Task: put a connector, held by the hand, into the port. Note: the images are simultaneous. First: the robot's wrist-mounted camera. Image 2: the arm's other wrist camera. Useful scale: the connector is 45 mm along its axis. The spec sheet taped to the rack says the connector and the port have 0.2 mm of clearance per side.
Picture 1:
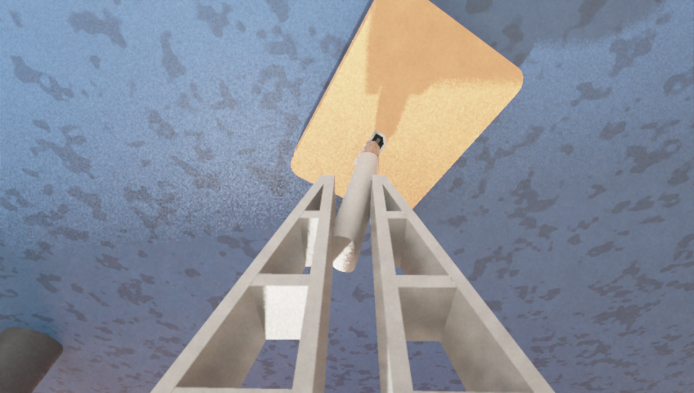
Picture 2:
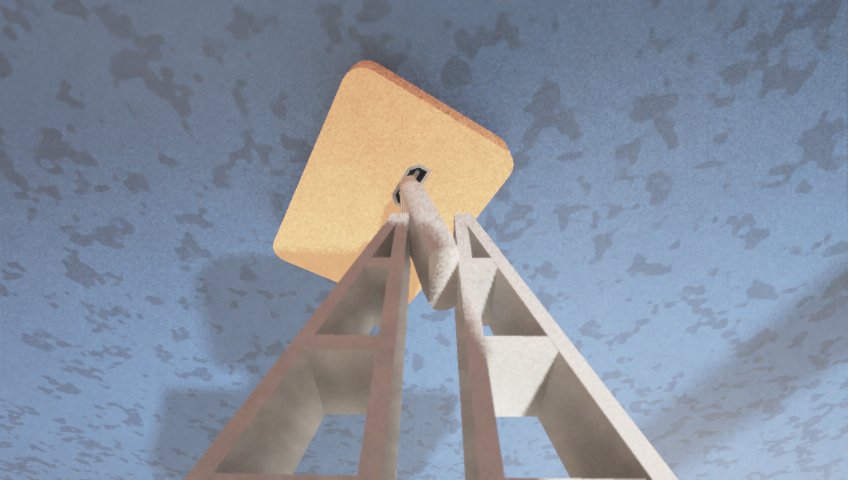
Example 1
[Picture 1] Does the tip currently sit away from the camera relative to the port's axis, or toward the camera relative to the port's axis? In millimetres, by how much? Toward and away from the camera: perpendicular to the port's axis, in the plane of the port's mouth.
toward, 0.7 mm

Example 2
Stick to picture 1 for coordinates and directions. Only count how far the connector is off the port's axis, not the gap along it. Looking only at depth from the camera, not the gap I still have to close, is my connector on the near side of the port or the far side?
It's on the near side.

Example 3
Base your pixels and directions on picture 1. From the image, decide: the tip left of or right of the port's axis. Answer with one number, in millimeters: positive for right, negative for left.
0.5

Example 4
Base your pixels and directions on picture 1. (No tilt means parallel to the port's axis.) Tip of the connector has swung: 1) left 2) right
2

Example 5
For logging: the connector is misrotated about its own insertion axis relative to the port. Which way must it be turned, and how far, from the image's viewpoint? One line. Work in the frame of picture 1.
clockwise 30 degrees

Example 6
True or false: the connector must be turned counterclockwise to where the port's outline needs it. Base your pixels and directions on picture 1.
False

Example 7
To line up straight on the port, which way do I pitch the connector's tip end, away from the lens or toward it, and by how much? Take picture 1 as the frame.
Away from the lens, 5°

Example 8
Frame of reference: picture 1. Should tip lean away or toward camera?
away
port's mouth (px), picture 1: x=371, y=151
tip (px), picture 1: x=373, y=157
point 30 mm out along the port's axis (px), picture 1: x=375, y=197
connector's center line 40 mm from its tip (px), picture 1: x=347, y=239
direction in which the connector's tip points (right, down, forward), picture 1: [0.24, -0.66, 0.71]
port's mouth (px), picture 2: x=409, y=186
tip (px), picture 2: x=407, y=197
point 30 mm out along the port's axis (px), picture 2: x=404, y=240
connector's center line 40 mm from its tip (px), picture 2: x=438, y=266
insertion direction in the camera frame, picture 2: [0.01, -0.58, 0.82]
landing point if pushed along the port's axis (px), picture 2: x=408, y=188
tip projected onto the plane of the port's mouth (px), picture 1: x=372, y=149
